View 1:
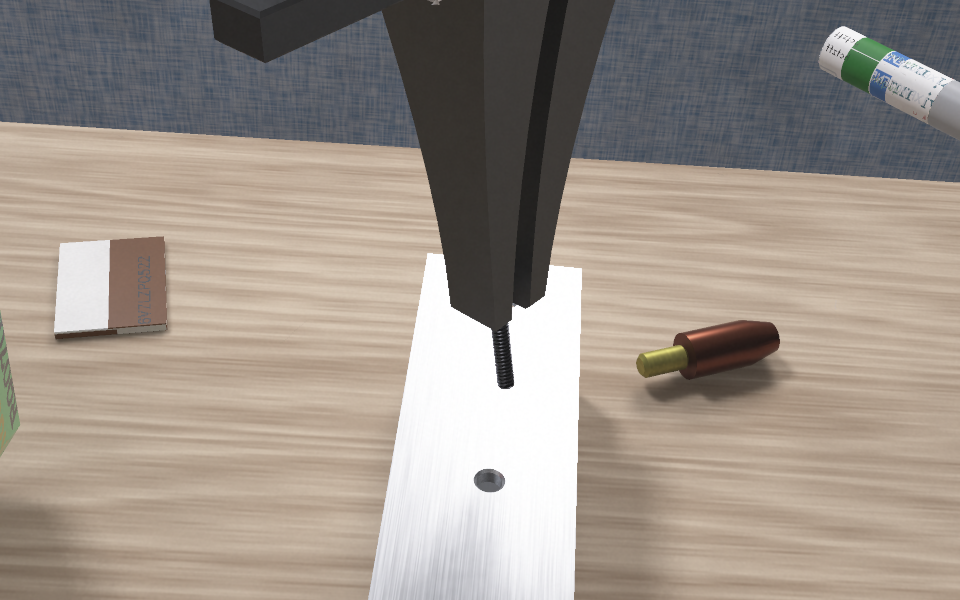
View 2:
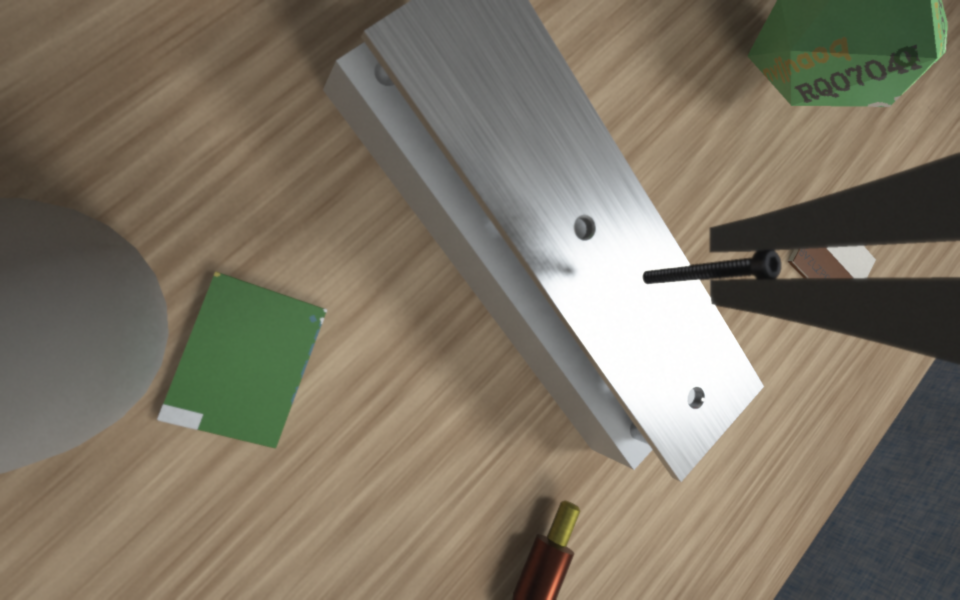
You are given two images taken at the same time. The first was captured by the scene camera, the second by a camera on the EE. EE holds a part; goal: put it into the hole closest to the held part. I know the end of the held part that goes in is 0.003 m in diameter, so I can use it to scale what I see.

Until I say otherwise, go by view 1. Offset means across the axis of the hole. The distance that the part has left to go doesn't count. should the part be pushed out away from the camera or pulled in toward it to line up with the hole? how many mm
pulled in toward the camera, 12 mm

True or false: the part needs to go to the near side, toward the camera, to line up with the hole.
True

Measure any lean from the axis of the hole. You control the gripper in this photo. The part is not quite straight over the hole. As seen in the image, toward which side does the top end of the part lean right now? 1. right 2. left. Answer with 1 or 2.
2

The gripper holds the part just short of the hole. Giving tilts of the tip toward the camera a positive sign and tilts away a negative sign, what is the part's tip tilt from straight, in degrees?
+2°

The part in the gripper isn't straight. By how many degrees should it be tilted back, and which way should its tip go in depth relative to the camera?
2°, tip away from the camera

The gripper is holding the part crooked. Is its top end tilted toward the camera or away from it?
away

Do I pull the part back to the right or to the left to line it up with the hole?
left

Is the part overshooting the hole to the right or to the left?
right

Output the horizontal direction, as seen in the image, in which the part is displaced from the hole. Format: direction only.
right
